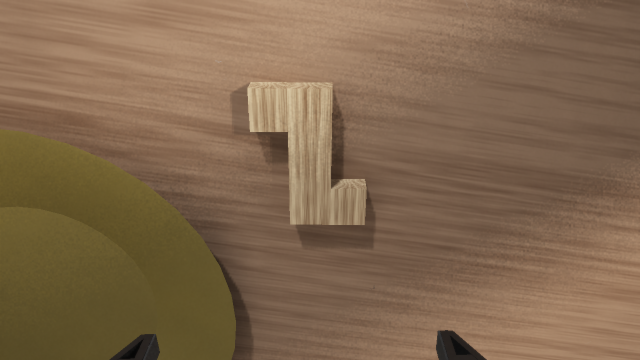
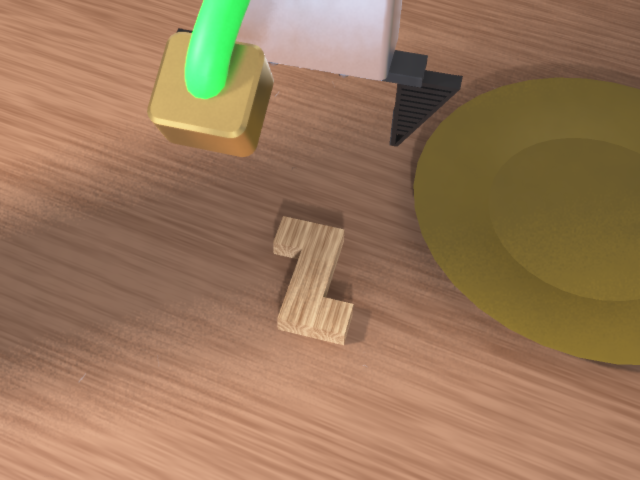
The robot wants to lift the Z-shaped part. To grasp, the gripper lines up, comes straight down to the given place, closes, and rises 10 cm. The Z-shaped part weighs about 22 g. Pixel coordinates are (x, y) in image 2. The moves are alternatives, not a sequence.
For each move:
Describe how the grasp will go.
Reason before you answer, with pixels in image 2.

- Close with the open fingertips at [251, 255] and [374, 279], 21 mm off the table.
Way in: clear.
Between the pads: nothing. They close 8 mm short of it.
Answer: The fingers miss it, and close on air.

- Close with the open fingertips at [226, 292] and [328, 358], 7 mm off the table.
Way in: clear.
The fingers overlap it by 7 mm from their tips.
They meet a corner or a slope.
That's too steep for friction to hold.
Answer: It slips out as the fingers close.

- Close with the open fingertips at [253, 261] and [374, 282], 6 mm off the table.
Way in: clear.
The fingers overlap it by 7 mm from their tips.
Width at the pads: 23 mm
Once gripped, the pads press on it head-on.
Weight: about 22 g
Center of mass: [312, 278], 6 mm horizontally from the middle of where it's gripped
The pads can hold that.
Answer: It's held firmly, and lifts cleanly.
